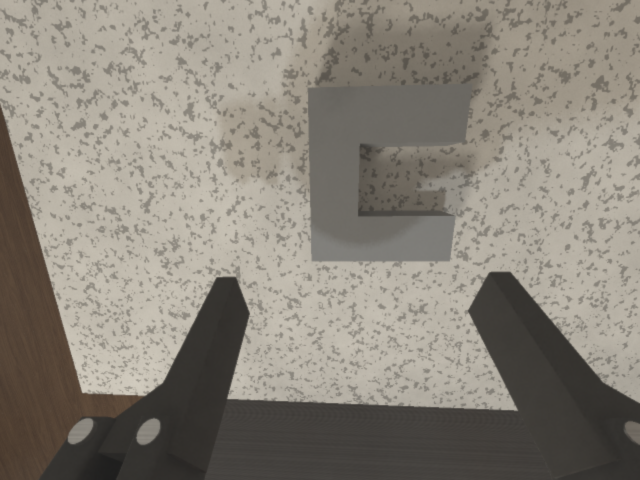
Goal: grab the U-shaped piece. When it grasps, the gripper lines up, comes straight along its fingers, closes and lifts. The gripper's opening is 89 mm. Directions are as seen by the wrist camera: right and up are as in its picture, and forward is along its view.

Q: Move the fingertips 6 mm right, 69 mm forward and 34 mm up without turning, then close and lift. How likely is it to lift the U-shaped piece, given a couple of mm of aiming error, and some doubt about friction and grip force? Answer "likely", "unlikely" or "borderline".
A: unlikely

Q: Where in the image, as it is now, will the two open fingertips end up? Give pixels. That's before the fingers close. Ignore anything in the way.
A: (284, 222) and (421, 218)

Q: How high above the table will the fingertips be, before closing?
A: 14 mm

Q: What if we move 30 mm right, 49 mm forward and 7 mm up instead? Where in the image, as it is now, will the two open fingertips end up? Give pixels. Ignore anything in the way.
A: (320, 265) and (476, 262)

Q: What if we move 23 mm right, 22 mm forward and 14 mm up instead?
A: (305, 256) and (496, 252)

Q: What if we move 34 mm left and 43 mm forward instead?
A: (206, 279) and (366, 276)

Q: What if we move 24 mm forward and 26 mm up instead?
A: (258, 232) and (445, 227)
